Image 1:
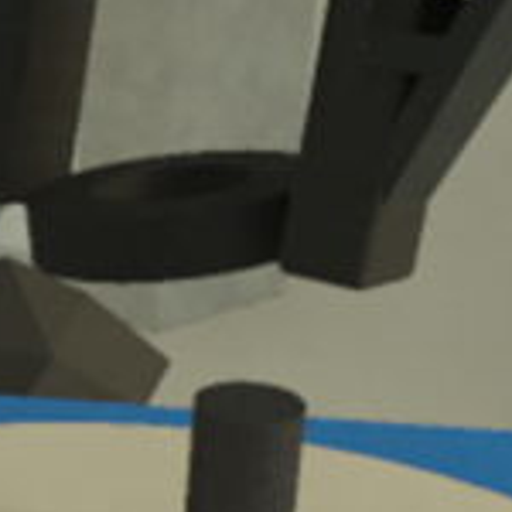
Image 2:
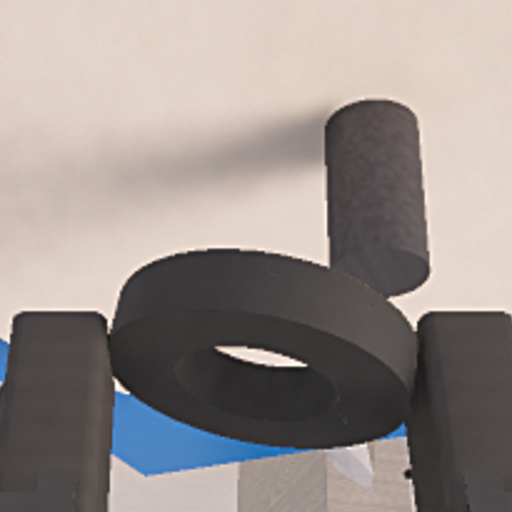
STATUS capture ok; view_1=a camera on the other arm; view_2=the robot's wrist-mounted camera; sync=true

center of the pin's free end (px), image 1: (249,402)
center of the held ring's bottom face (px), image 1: (179,245)
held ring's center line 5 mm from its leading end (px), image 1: (174,189)
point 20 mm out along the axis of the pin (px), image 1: (271,173)
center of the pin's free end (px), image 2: (379,274)
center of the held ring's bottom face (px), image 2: (266,329)
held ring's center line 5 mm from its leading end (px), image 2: (256,380)
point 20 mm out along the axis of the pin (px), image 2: (390,468)
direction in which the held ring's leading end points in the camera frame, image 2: [0.20, -0.88, 0.43]
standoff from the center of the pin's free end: 9.9 mm
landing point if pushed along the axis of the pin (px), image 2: (266,233)
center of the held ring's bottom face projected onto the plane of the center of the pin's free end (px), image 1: (171,350)

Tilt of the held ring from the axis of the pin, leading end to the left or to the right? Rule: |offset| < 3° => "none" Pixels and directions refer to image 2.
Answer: right

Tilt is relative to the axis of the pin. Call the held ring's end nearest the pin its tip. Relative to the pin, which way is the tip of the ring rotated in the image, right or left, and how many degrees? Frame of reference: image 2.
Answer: Right, 10 degrees

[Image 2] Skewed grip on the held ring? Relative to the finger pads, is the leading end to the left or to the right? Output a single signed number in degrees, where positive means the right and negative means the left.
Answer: 11

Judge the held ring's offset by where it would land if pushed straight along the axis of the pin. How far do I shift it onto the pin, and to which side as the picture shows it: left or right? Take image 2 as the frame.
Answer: 10.5 mm to the right

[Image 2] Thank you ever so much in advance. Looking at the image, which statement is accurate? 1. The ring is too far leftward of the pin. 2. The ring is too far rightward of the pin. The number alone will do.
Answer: 1

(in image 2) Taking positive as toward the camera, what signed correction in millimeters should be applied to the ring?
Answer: -8.3 mm

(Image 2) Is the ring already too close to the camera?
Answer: Yes

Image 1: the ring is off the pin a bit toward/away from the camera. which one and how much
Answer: away, 11.3 mm

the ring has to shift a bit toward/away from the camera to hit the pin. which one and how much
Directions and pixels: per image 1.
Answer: toward, 11.3 mm
